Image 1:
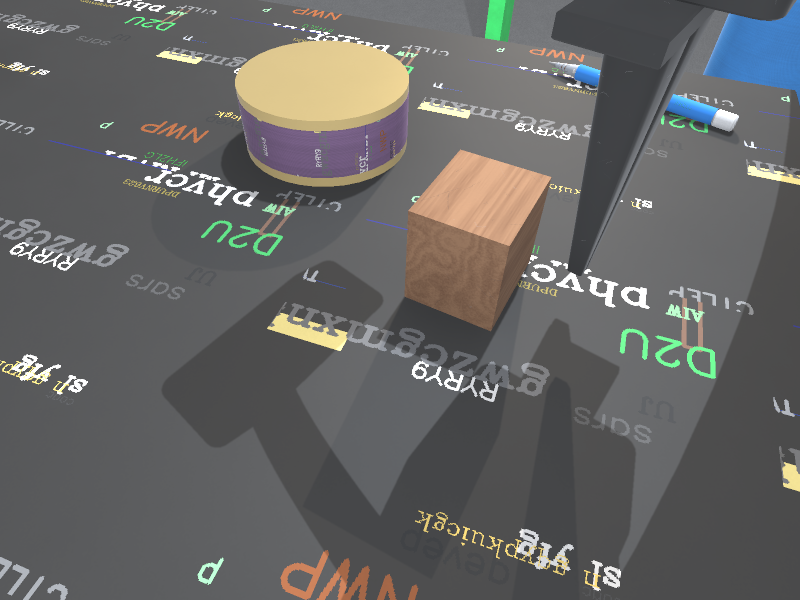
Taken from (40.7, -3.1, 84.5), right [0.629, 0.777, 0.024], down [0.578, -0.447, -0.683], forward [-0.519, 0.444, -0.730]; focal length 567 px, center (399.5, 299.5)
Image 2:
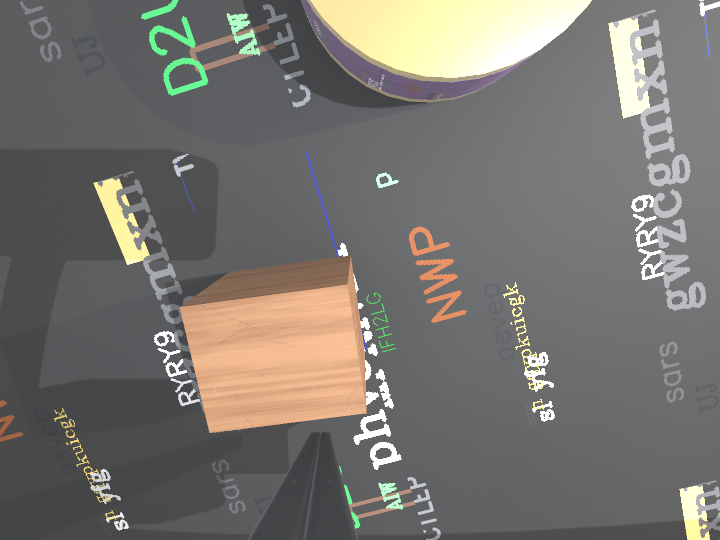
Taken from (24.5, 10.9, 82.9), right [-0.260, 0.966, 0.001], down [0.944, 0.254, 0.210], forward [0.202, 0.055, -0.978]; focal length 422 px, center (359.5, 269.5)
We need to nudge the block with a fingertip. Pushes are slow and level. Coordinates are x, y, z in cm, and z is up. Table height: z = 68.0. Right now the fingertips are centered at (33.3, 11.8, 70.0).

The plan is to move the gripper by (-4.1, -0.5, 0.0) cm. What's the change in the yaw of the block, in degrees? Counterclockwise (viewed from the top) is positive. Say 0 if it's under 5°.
30
